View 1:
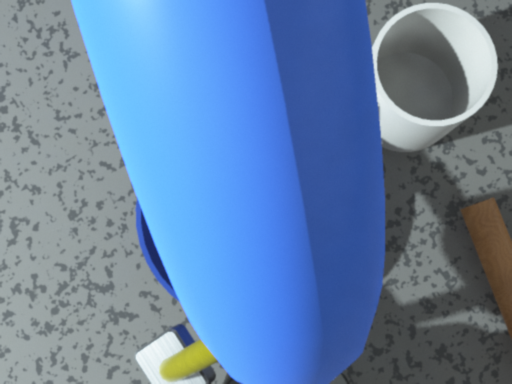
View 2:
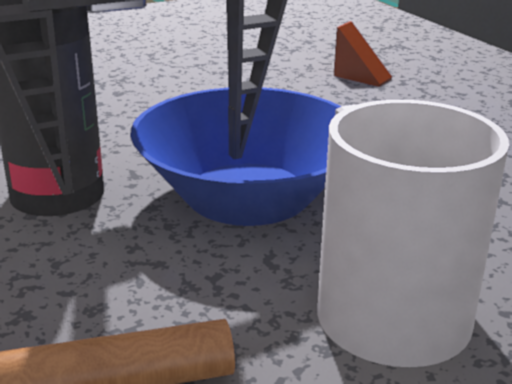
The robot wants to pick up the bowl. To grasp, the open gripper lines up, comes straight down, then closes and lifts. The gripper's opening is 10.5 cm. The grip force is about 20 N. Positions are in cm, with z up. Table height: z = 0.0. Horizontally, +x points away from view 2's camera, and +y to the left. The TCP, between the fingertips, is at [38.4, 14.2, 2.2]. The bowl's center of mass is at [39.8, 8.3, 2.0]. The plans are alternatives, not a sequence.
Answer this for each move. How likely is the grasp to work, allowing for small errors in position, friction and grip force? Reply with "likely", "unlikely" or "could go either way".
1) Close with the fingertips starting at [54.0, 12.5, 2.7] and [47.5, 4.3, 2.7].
unlikely
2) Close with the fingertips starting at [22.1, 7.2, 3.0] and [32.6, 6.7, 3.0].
unlikely
